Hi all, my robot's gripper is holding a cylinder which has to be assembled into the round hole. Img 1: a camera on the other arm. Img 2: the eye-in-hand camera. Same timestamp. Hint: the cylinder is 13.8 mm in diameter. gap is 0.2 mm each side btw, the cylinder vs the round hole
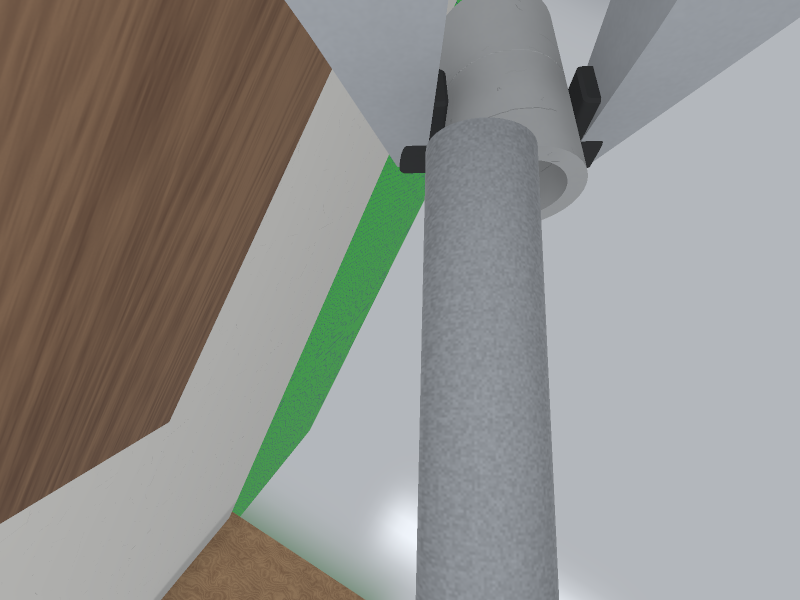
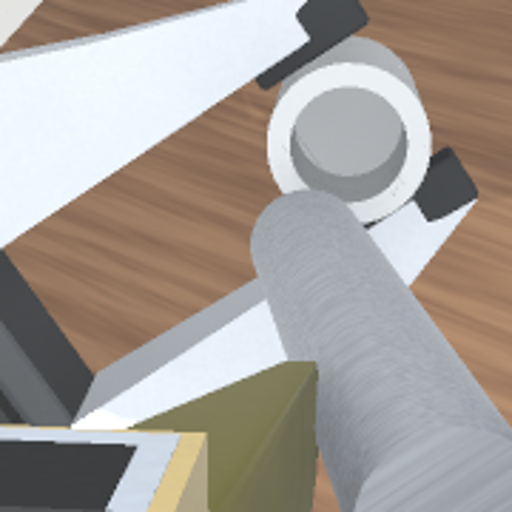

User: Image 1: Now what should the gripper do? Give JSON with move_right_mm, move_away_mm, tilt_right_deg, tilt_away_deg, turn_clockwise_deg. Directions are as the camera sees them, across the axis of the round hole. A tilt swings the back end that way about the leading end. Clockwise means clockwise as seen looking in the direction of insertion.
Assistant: {"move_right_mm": 4.0, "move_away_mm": 12.4, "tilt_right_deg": 6, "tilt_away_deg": -6, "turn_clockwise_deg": 0}
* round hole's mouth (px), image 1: (517, 191)
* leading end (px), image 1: (480, 151)
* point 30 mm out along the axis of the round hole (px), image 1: (551, 394)
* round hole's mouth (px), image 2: (348, 145)
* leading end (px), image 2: (306, 244)
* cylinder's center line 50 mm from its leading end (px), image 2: (380, 383)
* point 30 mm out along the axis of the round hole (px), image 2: (349, 200)
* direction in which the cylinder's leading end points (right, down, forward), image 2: [-0.10, -0.26, 0.96]
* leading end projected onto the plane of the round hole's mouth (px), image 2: (307, 241)
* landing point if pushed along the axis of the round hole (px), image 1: (479, 142)

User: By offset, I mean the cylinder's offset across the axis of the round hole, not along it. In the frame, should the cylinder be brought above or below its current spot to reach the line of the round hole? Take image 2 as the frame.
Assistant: Above

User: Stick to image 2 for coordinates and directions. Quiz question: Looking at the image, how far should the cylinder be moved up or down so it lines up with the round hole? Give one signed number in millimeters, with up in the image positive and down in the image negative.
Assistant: +12 mm
